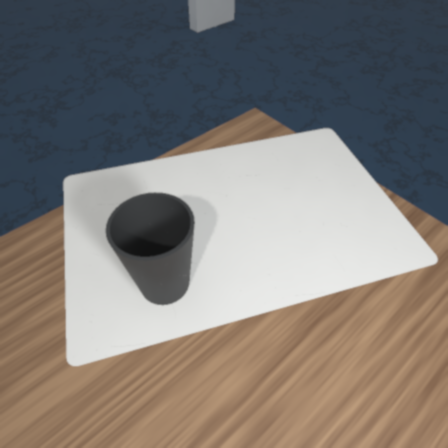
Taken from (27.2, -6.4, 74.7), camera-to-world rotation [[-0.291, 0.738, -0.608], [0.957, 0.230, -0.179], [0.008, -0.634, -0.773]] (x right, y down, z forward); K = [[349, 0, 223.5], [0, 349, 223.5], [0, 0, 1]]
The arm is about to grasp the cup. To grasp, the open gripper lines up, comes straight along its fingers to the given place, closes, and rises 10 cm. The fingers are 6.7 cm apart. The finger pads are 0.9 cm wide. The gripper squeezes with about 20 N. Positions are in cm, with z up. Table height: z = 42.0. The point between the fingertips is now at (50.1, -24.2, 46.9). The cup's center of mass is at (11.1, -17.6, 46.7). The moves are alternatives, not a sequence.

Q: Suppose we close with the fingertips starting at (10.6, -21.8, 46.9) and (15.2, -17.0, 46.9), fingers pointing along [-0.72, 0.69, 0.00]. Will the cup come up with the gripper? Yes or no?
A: No

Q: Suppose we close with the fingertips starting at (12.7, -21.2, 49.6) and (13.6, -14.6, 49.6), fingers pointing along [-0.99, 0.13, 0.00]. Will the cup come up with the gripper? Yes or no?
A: No
